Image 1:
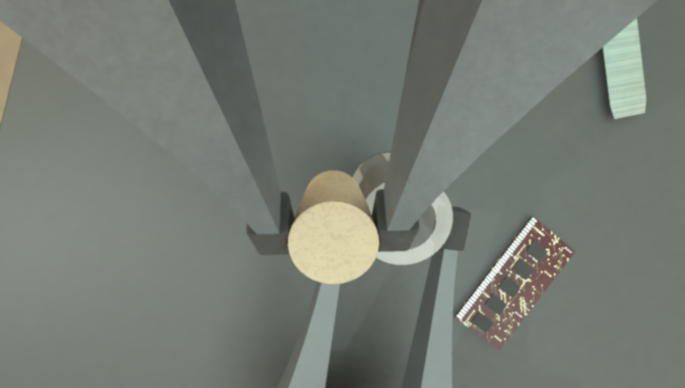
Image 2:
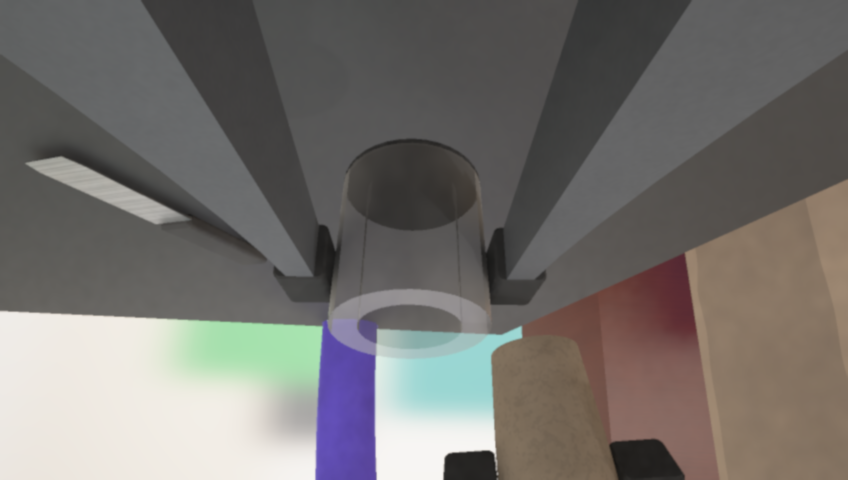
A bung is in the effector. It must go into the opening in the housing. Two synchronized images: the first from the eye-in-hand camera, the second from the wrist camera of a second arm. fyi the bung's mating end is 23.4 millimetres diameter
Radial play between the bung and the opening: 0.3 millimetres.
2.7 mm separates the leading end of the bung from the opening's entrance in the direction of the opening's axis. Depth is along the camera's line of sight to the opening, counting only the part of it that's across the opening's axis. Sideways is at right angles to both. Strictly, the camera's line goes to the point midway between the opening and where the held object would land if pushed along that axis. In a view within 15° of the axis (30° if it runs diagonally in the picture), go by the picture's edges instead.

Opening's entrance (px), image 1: (405, 222)
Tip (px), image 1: (333, 197)
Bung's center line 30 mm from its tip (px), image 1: (333, 230)
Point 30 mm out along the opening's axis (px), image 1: (426, 258)
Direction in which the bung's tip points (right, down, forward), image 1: [-0.02, -0.34, 0.94]
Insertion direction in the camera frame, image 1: [-0.07, -0.33, 0.94]
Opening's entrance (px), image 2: (409, 328)
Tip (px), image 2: (533, 353)
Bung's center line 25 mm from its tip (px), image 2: (553, 465)
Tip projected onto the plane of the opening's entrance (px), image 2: (532, 342)
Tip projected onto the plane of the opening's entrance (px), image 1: (333, 195)

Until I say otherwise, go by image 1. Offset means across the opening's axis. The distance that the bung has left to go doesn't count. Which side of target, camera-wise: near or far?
Near.

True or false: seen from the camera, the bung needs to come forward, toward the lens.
False

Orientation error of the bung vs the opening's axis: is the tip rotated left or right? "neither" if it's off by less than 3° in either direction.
neither

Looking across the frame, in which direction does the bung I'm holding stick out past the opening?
To the left.

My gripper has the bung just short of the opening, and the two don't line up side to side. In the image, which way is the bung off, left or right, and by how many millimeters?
Left, 22 mm
